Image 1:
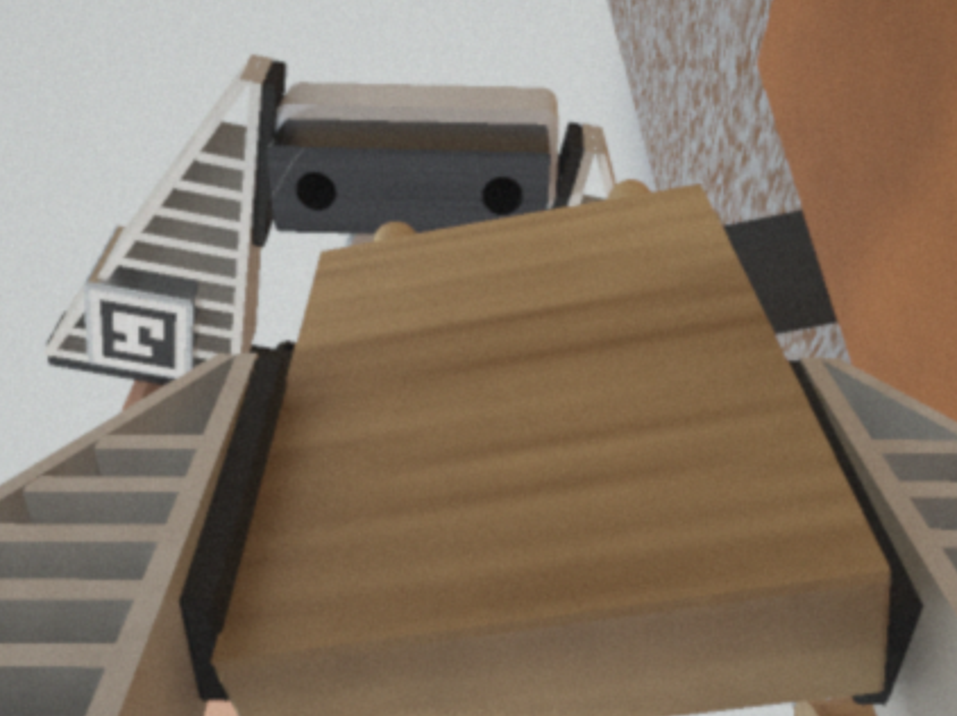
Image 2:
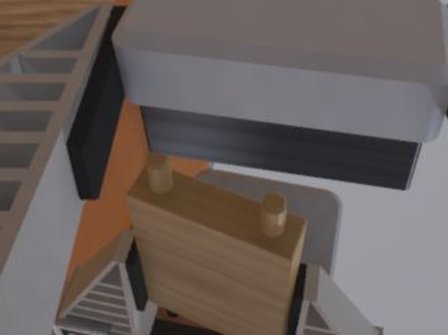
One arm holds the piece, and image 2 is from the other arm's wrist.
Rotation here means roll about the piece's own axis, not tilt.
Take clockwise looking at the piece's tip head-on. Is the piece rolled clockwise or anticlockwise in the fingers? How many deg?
Clockwise, 11 degrees
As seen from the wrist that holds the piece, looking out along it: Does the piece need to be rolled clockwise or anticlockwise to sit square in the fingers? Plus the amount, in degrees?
Clockwise, 11 degrees
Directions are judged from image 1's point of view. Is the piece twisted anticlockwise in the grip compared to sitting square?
Yes
